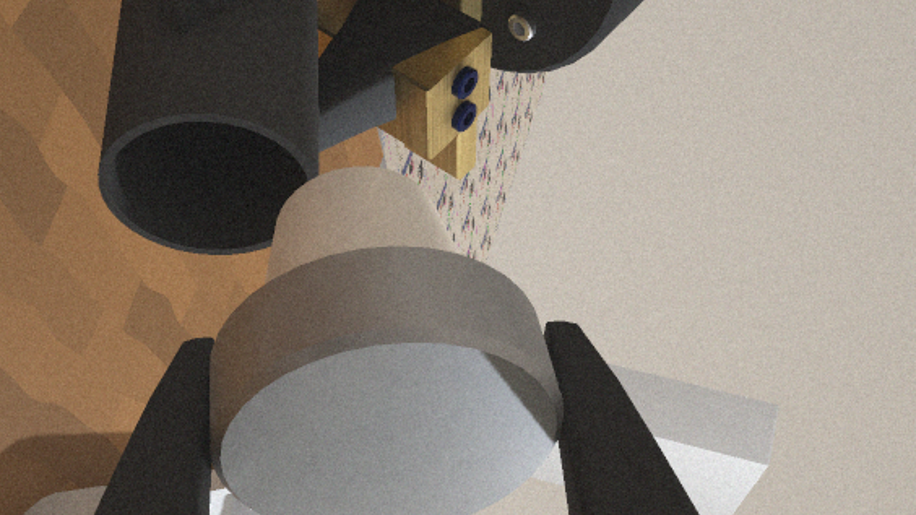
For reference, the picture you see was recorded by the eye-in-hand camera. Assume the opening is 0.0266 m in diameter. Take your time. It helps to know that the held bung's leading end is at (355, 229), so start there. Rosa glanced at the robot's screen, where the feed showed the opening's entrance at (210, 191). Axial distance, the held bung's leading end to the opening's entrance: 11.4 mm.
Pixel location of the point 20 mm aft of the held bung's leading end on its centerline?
(374, 354)
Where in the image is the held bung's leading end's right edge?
(434, 228)
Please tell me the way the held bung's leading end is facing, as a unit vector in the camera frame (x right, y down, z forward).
[-0.10, -0.76, 0.64]
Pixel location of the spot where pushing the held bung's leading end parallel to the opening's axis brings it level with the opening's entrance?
(353, 158)
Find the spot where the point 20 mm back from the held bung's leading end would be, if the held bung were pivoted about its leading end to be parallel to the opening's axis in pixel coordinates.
(360, 372)
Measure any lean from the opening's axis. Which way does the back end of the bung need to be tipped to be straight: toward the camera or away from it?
The back end needs to be tipped away from the camera.
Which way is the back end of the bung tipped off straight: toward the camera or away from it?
The back end is tipped toward the camera.
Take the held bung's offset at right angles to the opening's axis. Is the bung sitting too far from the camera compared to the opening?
No
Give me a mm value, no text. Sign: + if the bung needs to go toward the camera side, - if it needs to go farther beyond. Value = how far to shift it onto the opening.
-7.3
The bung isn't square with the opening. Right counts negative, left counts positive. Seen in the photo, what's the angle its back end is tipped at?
-3.6°
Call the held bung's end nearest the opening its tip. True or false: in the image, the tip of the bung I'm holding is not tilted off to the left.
False
